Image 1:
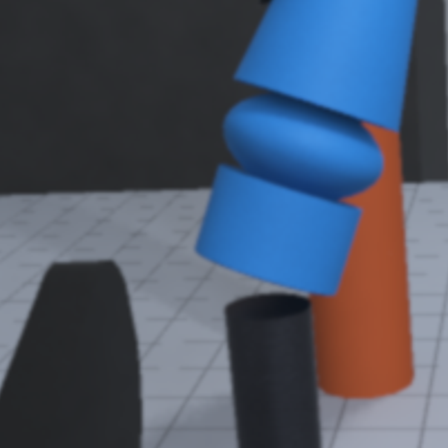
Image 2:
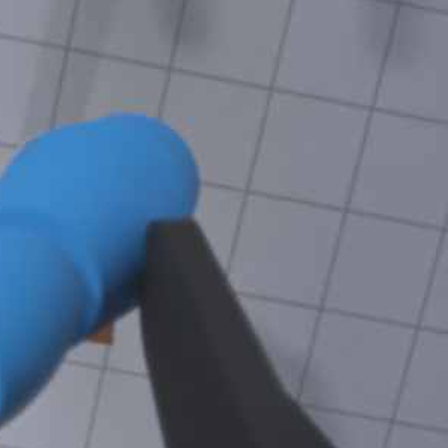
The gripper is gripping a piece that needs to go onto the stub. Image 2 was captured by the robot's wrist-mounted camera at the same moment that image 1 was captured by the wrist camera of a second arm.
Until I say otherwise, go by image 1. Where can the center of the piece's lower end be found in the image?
(265, 272)
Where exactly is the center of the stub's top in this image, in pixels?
(267, 306)
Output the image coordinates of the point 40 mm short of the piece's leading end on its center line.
(339, 30)
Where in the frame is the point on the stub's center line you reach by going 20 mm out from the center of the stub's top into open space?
(257, 184)
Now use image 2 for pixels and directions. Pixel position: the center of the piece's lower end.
(126, 185)
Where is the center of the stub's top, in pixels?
(120, 168)
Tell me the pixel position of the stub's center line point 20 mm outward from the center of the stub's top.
(146, 169)
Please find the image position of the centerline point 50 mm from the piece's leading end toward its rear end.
(41, 266)
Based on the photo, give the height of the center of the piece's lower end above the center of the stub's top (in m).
0.0048 m
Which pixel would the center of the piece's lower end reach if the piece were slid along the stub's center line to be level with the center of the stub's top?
(120, 184)
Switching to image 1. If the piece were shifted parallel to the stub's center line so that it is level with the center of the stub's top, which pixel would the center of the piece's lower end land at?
(267, 300)
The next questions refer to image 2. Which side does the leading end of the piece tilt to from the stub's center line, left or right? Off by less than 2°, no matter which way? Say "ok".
Right
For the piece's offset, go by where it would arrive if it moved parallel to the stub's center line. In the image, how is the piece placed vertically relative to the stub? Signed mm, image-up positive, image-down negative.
-2.8 mm
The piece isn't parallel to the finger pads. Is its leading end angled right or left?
Right
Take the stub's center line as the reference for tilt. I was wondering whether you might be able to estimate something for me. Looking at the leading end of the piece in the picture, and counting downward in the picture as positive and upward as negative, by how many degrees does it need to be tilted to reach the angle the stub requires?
+9°
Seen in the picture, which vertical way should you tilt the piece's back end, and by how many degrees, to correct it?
Up, 9°
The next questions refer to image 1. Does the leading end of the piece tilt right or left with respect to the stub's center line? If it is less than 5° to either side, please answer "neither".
Left
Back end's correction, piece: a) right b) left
b
